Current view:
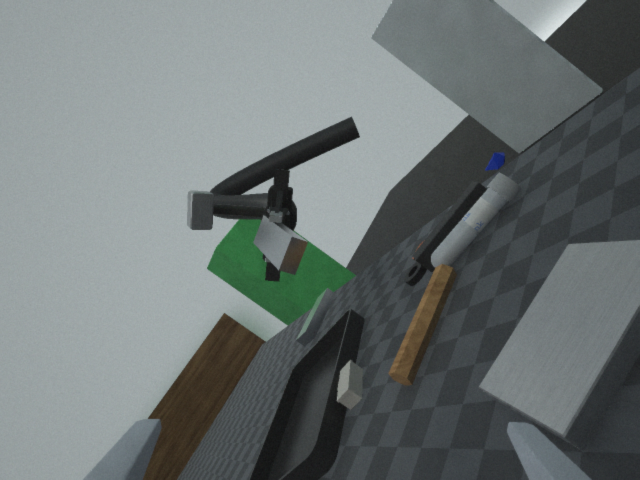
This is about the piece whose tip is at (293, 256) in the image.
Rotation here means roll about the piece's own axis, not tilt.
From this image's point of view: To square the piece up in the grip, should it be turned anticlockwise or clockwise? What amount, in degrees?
16 degrees anticlockwise
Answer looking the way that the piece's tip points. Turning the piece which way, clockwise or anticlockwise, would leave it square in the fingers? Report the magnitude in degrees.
16 degrees clockwise
